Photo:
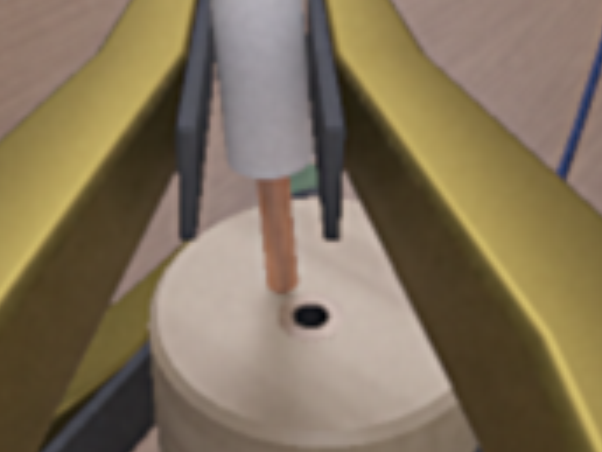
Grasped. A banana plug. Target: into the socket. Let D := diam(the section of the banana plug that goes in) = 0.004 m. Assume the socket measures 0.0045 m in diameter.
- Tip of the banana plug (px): x=283, y=286
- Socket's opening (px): x=311, y=316
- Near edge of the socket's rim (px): x=311, y=330
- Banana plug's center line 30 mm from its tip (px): x=261, y=59
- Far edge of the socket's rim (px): x=310, y=302
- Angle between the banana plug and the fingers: 90°
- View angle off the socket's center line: 51°
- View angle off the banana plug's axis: 52°

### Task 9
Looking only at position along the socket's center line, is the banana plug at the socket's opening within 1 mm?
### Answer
Yes
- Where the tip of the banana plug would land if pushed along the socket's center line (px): x=283, y=287

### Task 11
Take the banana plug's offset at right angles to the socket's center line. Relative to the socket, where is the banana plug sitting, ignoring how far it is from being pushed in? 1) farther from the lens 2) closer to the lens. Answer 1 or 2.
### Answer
1
